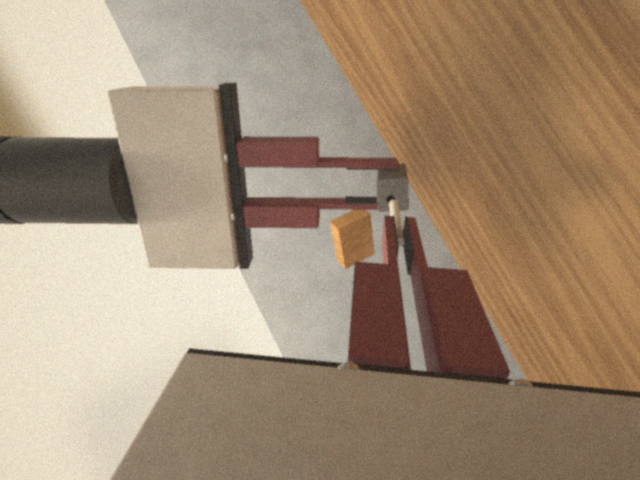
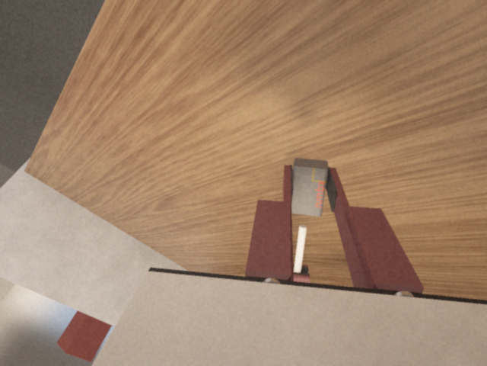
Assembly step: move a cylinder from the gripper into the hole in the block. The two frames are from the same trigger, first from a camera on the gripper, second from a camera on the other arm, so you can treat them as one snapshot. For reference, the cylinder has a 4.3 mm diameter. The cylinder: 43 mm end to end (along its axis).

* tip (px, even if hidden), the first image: (393,203)
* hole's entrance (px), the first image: (390,199)
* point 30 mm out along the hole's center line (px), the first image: (391,222)
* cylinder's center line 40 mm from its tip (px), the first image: (398,239)
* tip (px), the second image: (303,226)
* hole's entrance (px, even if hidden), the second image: (301,209)
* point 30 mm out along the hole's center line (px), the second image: (296,253)
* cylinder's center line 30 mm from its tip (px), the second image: (297,267)
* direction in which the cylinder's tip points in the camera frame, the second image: [0.04, -0.92, -0.39]
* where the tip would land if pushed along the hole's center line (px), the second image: (305,208)
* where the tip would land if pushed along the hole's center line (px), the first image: (393,195)
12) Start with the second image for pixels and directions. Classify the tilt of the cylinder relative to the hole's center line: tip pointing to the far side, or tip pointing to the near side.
near side
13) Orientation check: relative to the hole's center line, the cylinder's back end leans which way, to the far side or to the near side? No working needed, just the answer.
far side
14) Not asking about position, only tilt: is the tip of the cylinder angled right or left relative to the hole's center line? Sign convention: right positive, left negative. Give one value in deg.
0.4
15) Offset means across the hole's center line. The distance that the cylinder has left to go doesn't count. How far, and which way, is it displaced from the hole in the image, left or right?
2.0 mm right
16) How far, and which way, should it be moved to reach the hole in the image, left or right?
2.0 mm left
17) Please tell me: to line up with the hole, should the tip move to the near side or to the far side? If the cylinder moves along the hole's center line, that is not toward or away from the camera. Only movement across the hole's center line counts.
near side
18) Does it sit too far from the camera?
Yes.
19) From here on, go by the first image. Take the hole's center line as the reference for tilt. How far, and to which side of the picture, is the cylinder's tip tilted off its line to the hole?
2.1° to the left
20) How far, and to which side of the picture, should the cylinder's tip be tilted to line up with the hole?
2.1° to the right
